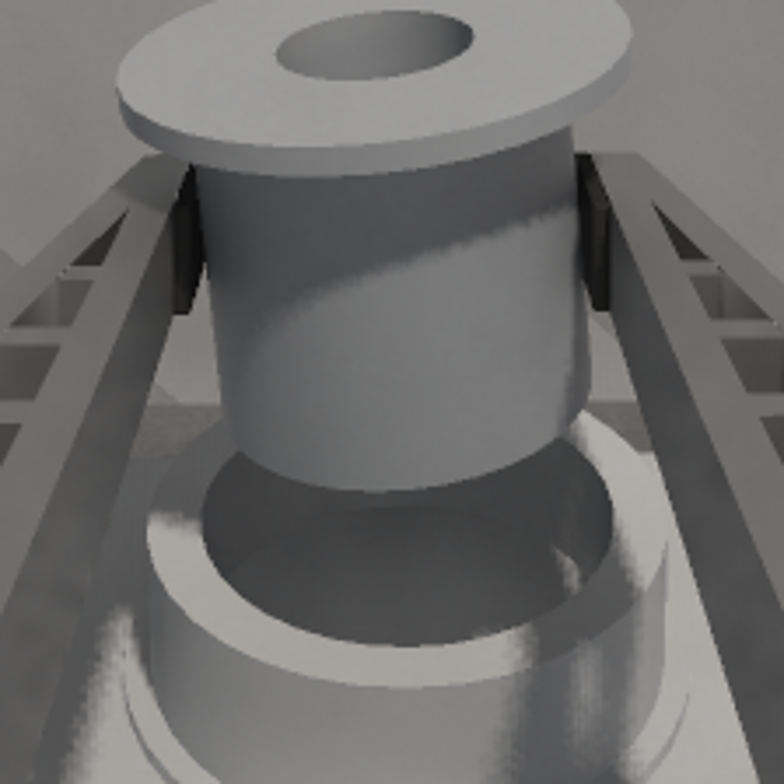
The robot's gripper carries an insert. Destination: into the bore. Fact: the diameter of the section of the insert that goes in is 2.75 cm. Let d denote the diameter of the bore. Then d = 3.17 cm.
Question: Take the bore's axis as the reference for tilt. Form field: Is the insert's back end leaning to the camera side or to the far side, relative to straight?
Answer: The back end leans 1.9° to the far side.

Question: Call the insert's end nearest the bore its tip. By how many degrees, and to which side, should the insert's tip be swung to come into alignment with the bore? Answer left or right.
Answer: 5.1 degrees, left

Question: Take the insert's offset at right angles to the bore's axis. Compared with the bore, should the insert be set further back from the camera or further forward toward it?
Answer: Further back
